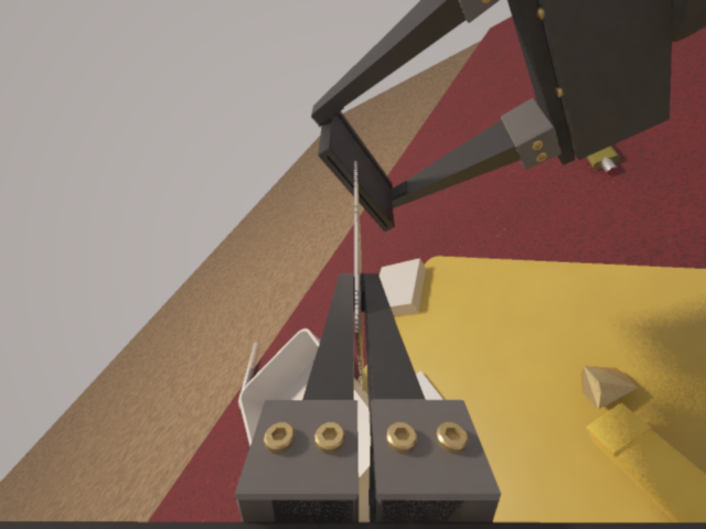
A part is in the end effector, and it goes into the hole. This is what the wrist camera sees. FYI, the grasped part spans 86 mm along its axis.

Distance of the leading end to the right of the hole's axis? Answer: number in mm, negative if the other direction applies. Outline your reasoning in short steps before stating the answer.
Leading end at (358, 206), hole at (360, 195)
Gap along the axis ≈ 0.6 mm
Pushed straight in, it lands at (358, 205)
Its miss has a component of 2.7 px to the left
Scale that way ≈ 1.93 px/mm
Offset = 2.7 / 1.93 = 1.4 mm
So: -1.4
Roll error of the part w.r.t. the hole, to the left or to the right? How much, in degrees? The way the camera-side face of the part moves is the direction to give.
32° right
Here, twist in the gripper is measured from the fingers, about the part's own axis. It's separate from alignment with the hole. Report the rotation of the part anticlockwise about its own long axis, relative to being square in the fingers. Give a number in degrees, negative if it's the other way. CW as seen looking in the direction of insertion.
3
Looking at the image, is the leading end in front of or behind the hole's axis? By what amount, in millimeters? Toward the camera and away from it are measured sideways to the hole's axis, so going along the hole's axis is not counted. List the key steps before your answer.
Leading end at (358, 206), hole at (360, 195)
Gap along the axis ≈ 0.6 mm
Pushed straight in, it lands at (358, 205)
Its miss has a component of 9.8 px away from the viewer
Scale that way ≈ 1.52 px/mm
Offset = 9.8 / 1.52 = 6.4 mm
So: 6.4 mm behind
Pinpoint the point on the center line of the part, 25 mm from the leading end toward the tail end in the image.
(358, 240)
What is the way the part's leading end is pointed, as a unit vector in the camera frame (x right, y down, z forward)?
[0.00, -0.78, 0.63]
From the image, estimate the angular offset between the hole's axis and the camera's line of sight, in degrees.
39
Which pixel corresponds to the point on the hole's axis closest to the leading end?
(360, 196)
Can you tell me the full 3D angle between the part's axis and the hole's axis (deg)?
0
